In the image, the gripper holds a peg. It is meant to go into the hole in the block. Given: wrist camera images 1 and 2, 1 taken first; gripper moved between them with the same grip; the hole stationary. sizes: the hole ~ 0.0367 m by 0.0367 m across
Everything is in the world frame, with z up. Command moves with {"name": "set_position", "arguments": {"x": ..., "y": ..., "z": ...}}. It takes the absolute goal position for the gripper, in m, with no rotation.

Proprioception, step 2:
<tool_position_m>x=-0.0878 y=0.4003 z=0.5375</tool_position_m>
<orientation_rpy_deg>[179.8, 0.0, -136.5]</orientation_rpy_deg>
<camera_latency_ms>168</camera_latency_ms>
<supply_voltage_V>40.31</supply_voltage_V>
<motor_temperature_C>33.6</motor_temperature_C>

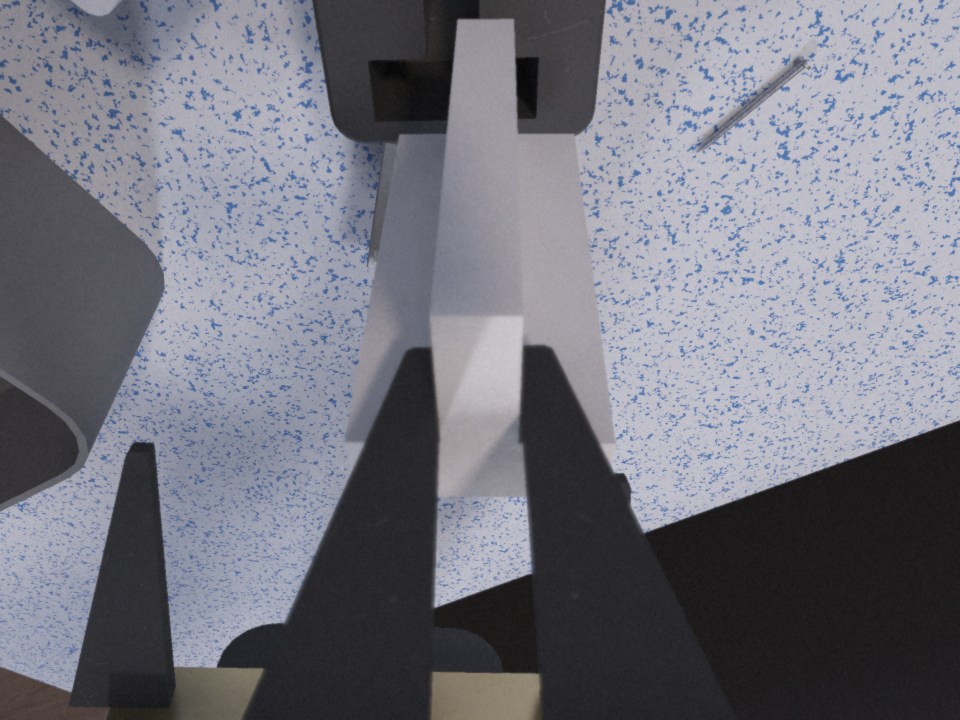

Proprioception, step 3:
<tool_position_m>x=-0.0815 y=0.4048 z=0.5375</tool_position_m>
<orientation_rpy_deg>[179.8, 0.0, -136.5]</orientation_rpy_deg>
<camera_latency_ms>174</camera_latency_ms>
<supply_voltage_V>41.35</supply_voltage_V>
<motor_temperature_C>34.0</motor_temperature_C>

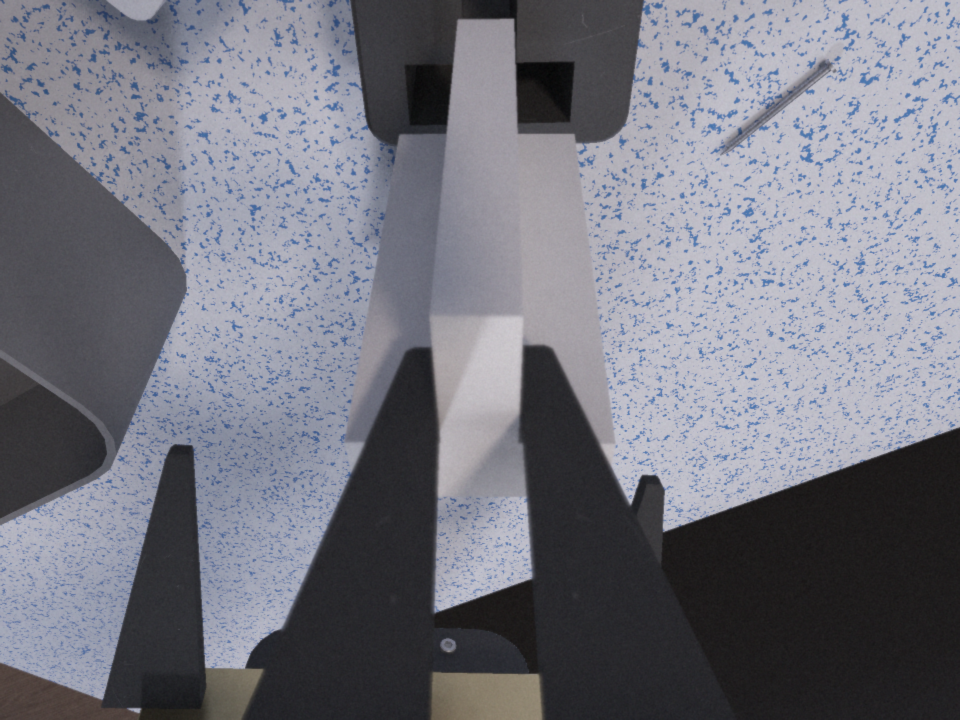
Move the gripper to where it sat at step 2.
{"name": "set_position", "arguments": {"x": -0.0878, "y": 0.4003, "z": 0.5375}}
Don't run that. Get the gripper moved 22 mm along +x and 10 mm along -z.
{"name": "set_position", "arguments": {"x": -0.0595, "y": 0.4048, "z": 0.5275}}
